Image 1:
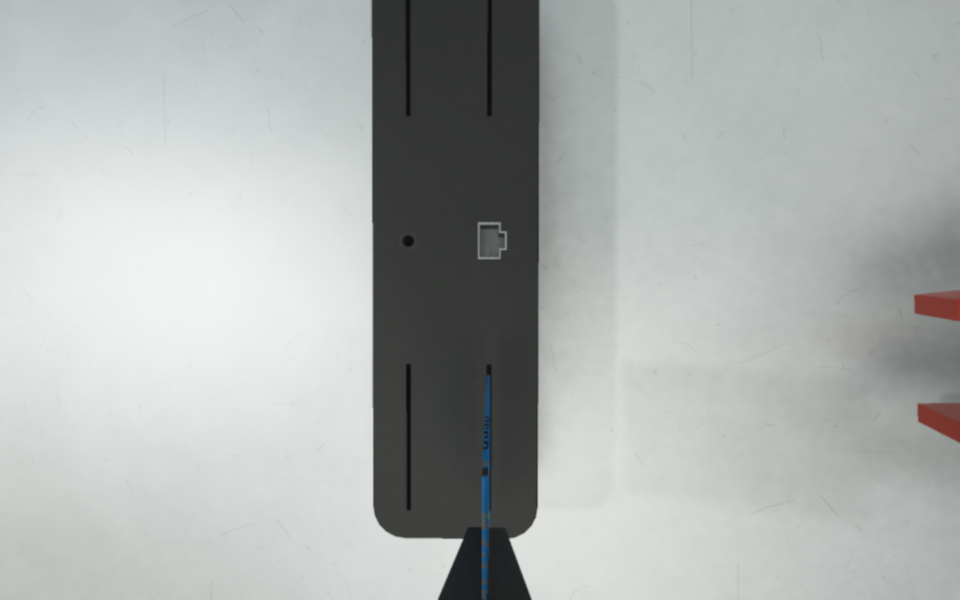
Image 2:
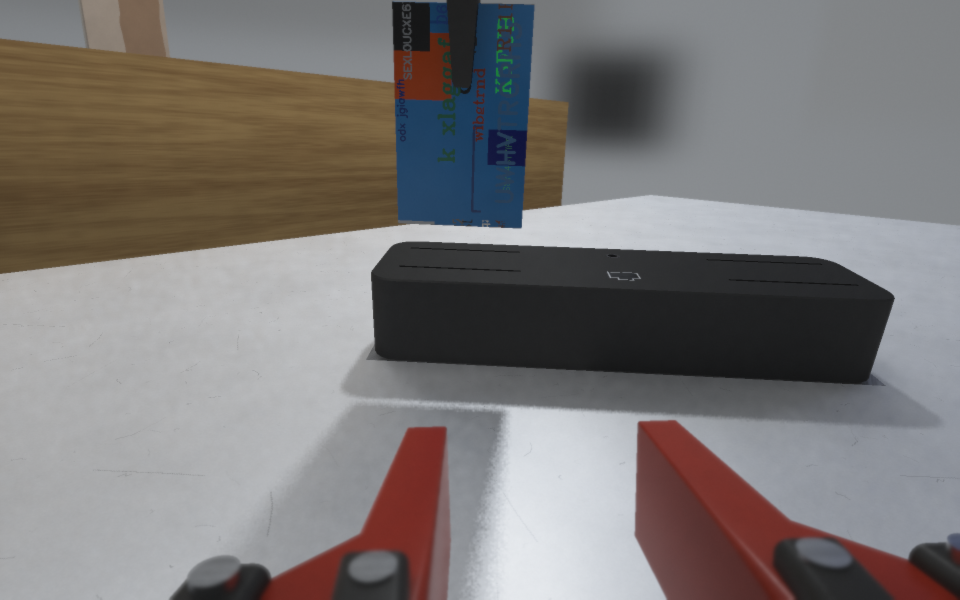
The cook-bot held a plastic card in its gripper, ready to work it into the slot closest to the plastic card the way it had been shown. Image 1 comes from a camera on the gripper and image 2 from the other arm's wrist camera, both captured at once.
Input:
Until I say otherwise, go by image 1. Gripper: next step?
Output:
It's lined up and straight, so slide it straight in.
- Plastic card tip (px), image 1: (488, 455)
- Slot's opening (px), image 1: (488, 437)
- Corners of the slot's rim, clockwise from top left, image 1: (486, 366), (491, 366), (491, 509), (486, 509)
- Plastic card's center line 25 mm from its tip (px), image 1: (487, 485)
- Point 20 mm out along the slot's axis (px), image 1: (488, 456)
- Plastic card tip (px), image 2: (459, 225)
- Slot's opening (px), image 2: (459, 268)
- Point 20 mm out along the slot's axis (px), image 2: (459, 224)
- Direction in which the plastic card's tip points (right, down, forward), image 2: [-0.03, 0.93, 0.37]
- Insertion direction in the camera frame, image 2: [-0.02, 0.93, 0.37]
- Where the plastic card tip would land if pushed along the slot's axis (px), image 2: (459, 268)
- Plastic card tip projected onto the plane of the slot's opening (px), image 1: (488, 437)
